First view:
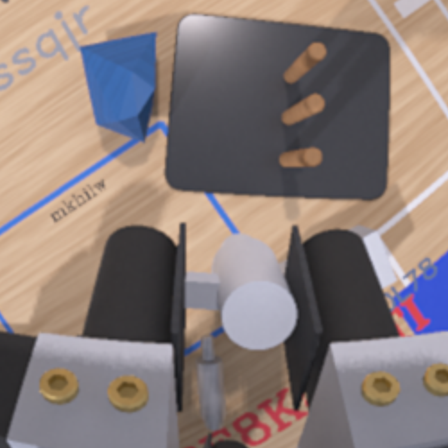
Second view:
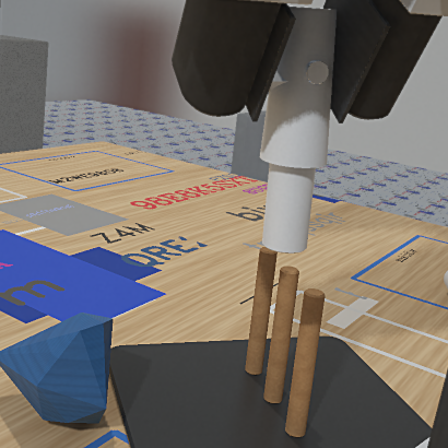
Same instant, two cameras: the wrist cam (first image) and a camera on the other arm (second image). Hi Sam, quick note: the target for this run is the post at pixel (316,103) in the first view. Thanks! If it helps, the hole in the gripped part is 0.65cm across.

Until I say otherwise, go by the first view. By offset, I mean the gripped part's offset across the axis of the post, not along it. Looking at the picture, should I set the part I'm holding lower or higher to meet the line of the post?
higher
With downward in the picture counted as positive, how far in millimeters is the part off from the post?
+43.0 mm
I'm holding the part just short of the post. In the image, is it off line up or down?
down
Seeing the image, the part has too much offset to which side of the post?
The left
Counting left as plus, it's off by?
27.2 mm
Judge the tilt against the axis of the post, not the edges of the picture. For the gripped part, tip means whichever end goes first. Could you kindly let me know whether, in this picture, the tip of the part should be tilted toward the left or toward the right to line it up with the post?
The tip should be tilted toward the left.
